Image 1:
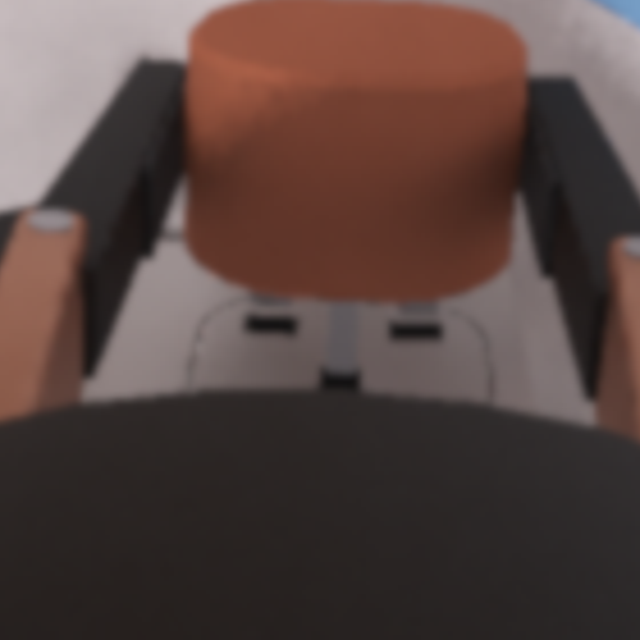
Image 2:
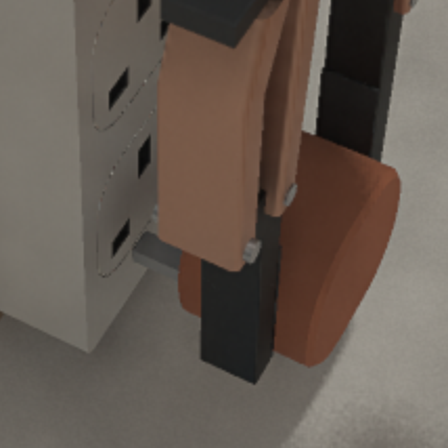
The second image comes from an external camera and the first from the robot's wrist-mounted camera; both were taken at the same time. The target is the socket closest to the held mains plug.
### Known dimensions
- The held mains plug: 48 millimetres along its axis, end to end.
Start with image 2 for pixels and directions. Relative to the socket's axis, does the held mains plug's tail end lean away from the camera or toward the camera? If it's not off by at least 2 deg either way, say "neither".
neither

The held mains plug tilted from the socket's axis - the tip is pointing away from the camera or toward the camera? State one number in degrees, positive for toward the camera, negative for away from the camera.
0

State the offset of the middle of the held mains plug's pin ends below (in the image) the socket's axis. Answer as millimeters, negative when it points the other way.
0

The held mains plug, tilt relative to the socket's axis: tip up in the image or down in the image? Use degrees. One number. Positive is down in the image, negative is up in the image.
0
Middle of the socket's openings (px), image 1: (341, 359)
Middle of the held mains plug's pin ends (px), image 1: (342, 335)
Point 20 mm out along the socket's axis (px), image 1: (347, 243)
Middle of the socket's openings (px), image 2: (144, 177)
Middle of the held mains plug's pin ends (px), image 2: (161, 184)
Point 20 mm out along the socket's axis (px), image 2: (223, 212)
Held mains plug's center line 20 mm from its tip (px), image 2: (241, 219)
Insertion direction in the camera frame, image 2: [-0.87, -0.35, 0.35]
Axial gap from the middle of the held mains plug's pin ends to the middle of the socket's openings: 4 mm
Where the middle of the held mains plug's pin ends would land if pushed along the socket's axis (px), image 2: (144, 177)
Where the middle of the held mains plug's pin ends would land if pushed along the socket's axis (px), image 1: (341, 359)
